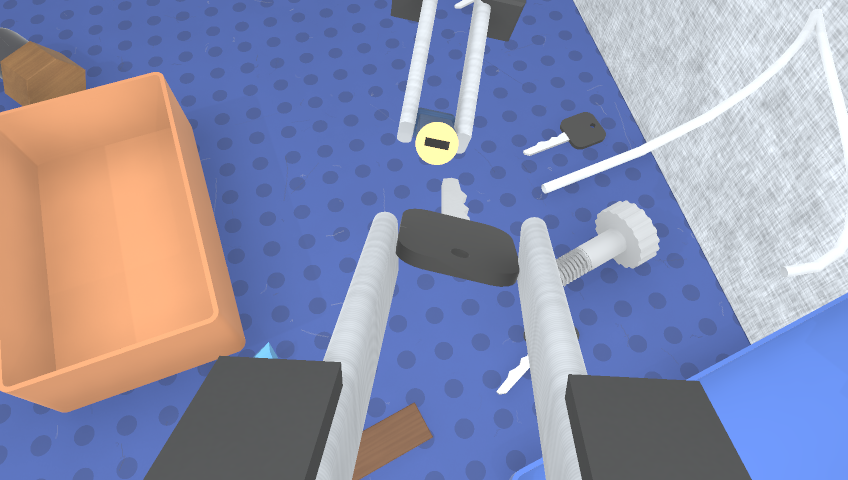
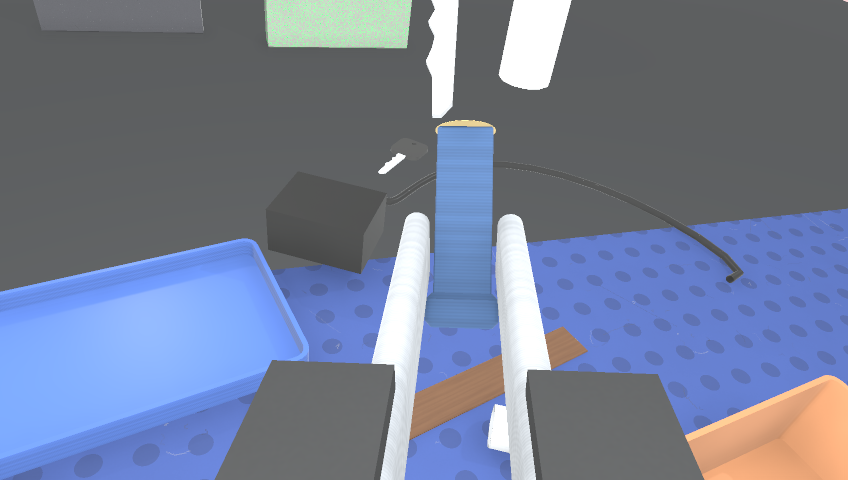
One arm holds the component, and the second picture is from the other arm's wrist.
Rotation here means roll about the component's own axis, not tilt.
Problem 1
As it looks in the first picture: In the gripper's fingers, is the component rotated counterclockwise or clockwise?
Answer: Clockwise
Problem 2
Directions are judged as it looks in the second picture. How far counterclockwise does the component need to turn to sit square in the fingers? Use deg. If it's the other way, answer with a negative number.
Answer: -13
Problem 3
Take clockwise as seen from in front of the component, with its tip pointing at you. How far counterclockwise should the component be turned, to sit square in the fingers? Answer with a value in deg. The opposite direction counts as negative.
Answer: -13
